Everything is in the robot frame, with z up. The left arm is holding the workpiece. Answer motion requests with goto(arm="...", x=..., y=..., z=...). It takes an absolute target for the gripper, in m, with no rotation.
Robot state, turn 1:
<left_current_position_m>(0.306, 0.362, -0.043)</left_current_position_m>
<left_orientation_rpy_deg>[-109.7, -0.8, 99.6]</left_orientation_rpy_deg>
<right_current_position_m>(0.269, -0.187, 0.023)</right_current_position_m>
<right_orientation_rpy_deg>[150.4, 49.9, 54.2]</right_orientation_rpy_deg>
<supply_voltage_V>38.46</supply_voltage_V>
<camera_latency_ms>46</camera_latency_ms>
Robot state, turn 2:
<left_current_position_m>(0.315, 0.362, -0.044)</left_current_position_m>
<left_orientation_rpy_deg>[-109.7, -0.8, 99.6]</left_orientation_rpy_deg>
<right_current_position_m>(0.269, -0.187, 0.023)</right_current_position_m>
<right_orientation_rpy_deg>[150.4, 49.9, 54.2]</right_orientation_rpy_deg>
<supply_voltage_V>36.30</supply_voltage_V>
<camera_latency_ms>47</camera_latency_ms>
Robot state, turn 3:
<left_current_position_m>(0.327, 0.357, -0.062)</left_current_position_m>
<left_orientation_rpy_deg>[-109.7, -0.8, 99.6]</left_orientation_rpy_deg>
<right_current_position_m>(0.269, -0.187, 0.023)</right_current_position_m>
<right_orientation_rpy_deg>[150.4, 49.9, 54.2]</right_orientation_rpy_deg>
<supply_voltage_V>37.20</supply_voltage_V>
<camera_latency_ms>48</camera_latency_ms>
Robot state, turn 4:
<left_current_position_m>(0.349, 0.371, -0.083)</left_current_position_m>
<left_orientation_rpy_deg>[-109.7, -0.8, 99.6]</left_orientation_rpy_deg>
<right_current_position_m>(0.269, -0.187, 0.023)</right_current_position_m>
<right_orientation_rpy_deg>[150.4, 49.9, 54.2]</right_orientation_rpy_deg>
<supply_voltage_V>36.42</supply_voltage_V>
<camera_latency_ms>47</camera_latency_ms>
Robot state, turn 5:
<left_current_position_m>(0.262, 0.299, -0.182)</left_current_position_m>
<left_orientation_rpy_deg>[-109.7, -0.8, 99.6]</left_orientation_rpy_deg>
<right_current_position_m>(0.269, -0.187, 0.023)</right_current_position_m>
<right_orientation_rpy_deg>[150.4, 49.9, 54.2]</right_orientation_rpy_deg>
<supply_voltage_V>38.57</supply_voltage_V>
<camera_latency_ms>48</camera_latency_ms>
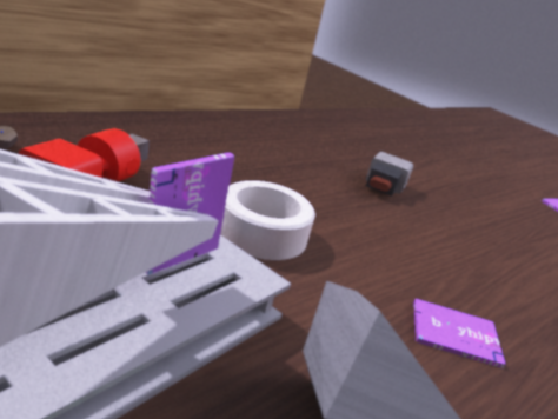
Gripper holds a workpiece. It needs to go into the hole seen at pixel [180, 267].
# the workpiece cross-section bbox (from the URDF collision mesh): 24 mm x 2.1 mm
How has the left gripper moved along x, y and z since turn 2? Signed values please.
(-0.053, -0.063, -0.138)
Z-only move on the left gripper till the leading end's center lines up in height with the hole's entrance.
goto(arm="left", x=0.262, y=0.299, z=-0.191)
